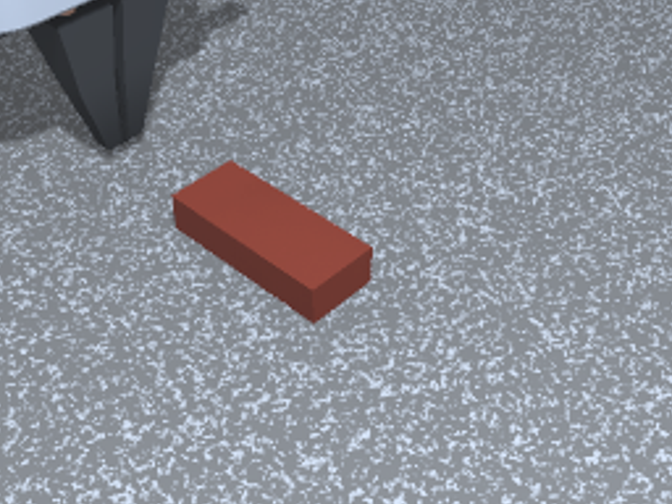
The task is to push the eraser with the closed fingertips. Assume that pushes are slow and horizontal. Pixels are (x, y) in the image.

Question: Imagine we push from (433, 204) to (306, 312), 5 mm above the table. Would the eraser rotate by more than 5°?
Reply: Yes.
